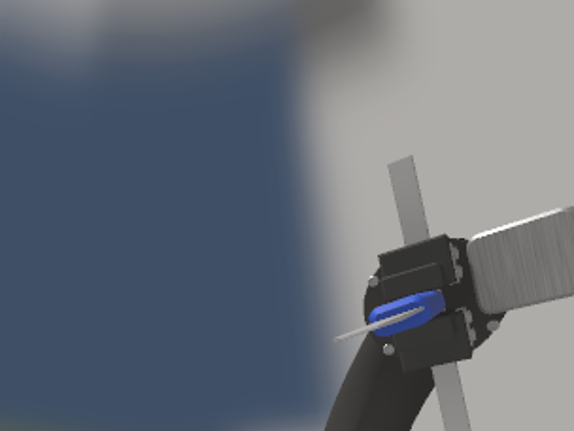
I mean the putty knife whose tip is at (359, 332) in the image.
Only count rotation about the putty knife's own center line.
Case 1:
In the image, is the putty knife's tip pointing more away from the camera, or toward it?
Toward
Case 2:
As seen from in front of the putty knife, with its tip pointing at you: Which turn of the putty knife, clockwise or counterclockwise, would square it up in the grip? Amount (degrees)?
5 deg clockwise
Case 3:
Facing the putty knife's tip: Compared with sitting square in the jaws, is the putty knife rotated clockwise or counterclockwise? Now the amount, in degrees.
5 deg counterclockwise
